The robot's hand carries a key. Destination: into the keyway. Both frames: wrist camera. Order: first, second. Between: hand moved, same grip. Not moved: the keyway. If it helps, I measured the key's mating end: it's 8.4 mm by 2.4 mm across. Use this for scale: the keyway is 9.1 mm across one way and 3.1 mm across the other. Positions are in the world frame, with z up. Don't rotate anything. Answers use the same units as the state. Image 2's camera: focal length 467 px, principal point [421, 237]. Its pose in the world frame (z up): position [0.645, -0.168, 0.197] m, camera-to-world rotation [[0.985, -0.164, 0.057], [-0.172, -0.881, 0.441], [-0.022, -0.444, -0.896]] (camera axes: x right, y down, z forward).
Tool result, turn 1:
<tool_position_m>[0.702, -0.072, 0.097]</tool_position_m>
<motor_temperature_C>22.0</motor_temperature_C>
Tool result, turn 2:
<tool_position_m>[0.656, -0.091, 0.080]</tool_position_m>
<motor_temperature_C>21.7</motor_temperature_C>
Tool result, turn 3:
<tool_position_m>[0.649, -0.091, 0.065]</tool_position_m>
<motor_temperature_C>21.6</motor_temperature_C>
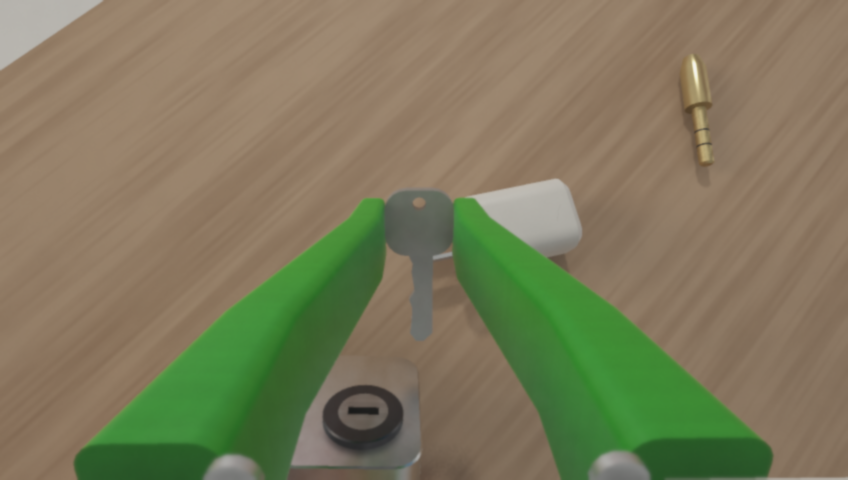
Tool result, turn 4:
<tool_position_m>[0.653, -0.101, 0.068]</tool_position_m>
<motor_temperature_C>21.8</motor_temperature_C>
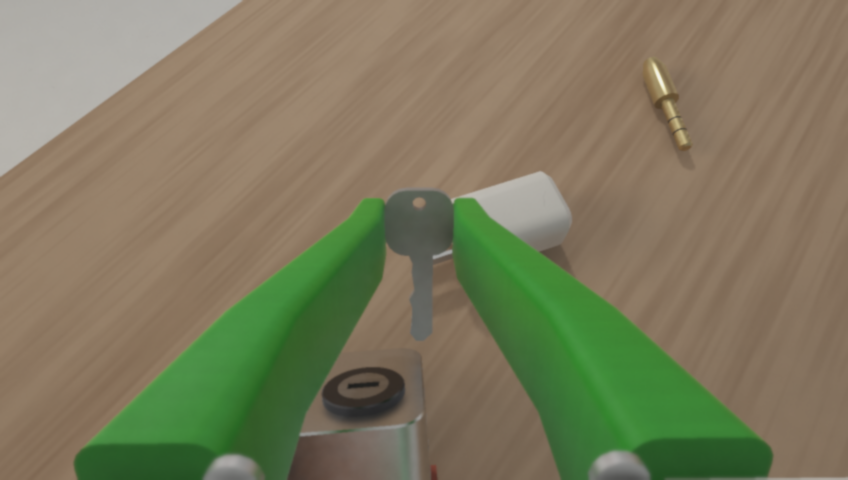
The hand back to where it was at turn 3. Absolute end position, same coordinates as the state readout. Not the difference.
[0.649, -0.091, 0.065]
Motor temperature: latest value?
21.8 C
